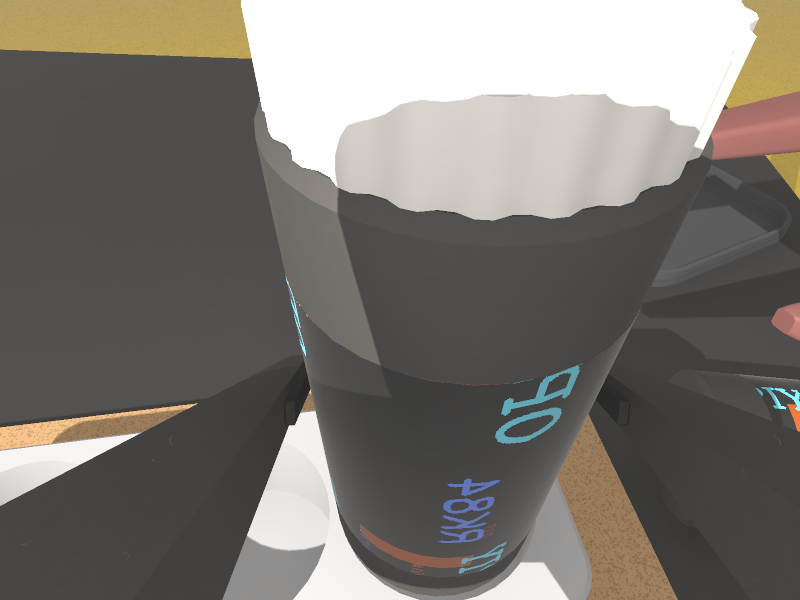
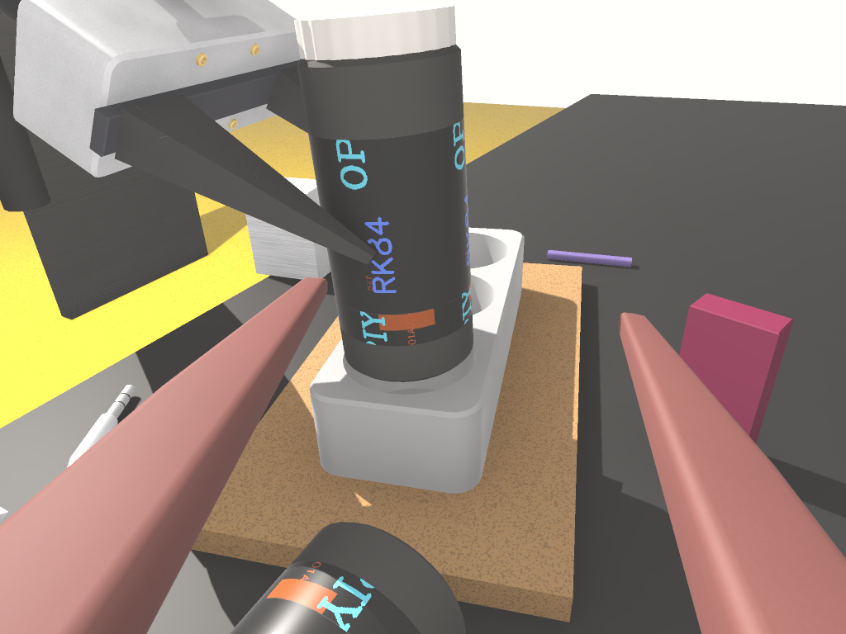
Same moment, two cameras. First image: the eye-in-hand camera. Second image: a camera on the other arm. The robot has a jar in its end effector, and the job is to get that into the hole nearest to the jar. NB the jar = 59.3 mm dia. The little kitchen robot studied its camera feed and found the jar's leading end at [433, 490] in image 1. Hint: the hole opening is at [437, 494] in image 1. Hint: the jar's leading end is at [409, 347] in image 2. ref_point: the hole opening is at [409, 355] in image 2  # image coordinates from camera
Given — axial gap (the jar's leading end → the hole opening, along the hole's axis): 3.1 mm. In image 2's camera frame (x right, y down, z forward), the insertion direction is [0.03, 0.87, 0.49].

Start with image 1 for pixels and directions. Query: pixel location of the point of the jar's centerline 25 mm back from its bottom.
[437, 452]
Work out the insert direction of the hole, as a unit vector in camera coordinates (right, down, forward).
[0.01, 0.72, 0.69]
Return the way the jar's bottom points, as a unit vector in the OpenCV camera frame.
[0.00, 0.69, 0.72]
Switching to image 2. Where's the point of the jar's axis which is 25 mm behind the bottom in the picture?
[404, 299]
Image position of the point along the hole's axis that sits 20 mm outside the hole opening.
[407, 317]
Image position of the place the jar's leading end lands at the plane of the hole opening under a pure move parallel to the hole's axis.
[409, 353]
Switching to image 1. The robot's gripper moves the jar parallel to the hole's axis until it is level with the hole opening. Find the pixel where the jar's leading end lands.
[433, 495]
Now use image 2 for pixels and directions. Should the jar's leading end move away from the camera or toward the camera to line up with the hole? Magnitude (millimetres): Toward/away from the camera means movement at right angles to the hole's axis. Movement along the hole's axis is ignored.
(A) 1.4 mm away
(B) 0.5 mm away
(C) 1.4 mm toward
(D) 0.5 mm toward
C
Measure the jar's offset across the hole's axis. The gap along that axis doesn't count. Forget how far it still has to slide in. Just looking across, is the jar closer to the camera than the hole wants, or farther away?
farther away
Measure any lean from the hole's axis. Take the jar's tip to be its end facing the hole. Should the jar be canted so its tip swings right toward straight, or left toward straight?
Left
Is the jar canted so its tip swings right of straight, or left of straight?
Right
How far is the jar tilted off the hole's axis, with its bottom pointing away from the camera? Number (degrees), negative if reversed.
-1
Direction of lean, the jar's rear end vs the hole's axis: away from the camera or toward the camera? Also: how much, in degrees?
1° away
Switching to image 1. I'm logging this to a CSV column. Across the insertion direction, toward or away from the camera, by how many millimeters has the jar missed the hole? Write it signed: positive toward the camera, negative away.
0.7
